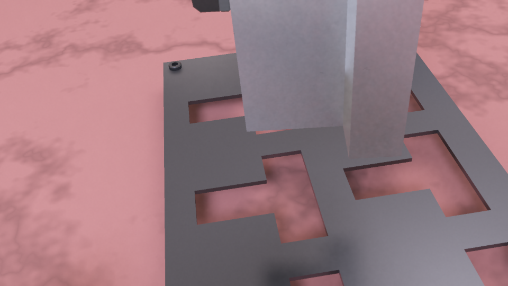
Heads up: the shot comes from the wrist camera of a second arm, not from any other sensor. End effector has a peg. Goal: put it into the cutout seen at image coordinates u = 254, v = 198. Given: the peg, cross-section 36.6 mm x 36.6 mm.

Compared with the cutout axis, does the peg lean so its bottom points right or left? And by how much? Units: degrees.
right, 1 degree
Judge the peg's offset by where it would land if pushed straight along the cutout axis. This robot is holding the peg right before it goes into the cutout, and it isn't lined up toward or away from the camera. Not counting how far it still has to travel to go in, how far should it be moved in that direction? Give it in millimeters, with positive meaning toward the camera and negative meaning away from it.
-6 mm
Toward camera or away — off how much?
6 mm toward the camera.
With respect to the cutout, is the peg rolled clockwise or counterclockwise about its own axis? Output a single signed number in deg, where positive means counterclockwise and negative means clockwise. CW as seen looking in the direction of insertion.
-9
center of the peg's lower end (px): (316, 112)
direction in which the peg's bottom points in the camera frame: [0.09, 0.74, 0.66]
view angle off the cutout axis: 42 degrees
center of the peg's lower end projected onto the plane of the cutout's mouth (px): (314, 209)
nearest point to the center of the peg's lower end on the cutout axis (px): (245, 102)
